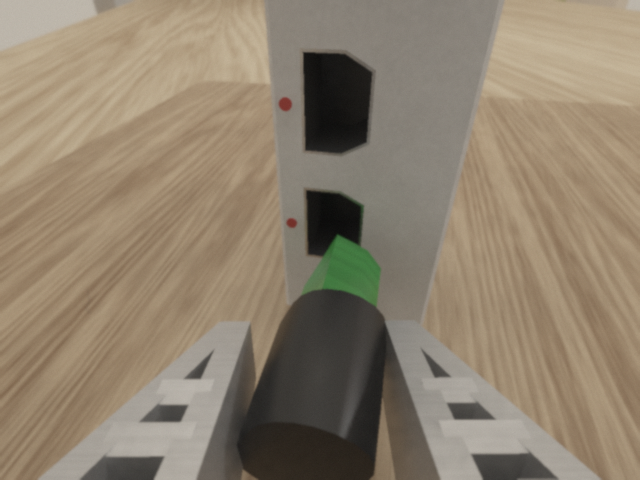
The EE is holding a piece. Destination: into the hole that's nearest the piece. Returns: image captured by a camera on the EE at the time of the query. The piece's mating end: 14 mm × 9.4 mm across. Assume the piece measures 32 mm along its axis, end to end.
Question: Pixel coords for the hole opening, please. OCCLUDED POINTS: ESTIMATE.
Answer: [333, 227]
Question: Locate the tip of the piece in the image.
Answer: [343, 272]
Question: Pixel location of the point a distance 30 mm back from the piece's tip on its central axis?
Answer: [303, 449]
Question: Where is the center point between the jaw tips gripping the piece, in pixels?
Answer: [317, 350]
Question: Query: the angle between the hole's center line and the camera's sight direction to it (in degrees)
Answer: 36°
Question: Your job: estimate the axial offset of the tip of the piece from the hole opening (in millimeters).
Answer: 6 mm
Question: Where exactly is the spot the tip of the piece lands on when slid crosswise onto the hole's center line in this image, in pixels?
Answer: [327, 245]
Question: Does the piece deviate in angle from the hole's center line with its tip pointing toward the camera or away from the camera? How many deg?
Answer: toward, 1°
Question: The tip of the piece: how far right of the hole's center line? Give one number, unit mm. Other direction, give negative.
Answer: 4
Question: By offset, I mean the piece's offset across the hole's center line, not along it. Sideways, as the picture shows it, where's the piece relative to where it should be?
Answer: Too far right
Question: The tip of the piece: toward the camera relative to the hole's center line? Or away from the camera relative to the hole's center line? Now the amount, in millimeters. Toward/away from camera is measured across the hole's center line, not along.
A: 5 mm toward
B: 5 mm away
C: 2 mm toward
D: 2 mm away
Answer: B
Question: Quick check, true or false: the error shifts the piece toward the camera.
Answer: False
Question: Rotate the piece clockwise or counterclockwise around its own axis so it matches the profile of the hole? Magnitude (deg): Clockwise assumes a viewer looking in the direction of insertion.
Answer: counterclockwise, 25°
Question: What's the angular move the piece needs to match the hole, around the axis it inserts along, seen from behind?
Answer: 25 degrees counterclockwise
